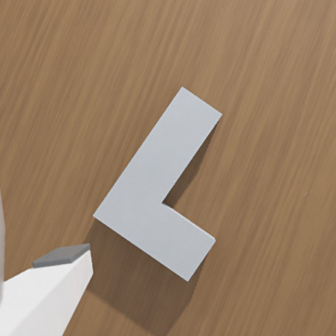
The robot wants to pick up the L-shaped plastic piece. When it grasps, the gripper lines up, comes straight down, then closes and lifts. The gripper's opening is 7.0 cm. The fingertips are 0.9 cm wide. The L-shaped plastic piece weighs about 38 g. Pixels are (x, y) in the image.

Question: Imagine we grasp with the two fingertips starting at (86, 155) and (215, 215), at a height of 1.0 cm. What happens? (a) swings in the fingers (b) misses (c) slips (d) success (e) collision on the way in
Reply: d
